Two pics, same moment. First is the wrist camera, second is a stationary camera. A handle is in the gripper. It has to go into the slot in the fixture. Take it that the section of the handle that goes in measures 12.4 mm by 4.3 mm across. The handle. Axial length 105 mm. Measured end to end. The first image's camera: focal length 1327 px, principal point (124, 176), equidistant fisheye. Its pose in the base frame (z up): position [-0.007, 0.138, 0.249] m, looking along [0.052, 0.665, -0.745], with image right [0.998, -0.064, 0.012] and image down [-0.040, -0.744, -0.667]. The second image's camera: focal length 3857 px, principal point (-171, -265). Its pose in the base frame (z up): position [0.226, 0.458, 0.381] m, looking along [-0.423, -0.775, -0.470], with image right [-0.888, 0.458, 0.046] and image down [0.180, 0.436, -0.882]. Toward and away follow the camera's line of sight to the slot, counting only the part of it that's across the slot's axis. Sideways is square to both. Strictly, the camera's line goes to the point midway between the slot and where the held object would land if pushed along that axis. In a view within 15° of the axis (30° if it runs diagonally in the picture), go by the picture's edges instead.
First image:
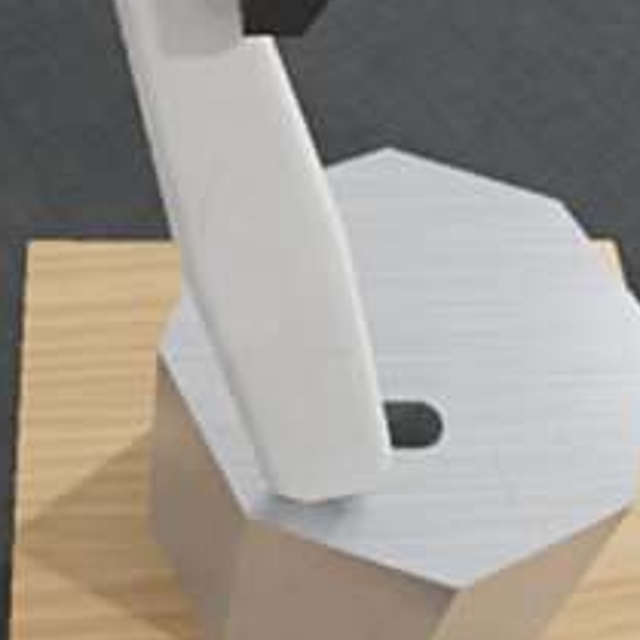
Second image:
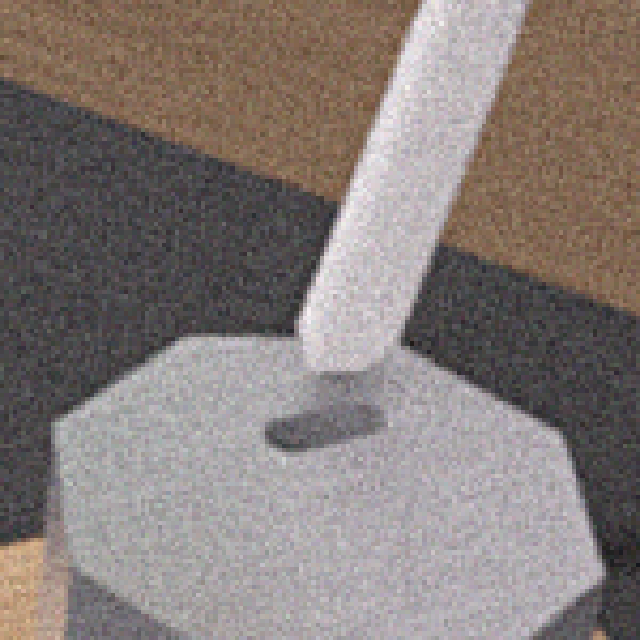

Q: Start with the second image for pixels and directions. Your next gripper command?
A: Tilt the handle's upper end 12° to the left and 10° nearer to the camera, pivoting on its bottom. Twist it 2° clockwise, as seen from its upper end. Move the handle 9.2 mm nearer to the camera. Then slide it straight in.
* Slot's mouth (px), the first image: (377, 425)
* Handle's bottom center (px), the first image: (333, 485)
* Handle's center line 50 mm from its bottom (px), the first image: (232, 154)
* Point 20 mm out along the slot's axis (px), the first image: (413, 309)
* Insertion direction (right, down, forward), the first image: [-0.01, 0.67, 0.75]
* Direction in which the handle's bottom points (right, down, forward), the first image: [0.26, 0.63, 0.73]
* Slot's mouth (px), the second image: (325, 426)
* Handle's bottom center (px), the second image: (336, 364)
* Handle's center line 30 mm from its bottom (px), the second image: (432, 116)
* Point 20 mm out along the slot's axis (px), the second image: (346, 267)
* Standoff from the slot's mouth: 1.2 mm
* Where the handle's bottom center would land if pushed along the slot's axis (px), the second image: (334, 373)
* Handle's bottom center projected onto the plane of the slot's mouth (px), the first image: (331, 491)
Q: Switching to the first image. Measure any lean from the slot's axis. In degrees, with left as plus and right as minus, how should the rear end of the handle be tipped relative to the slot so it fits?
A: -14°
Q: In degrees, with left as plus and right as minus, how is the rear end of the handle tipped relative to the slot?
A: +14°
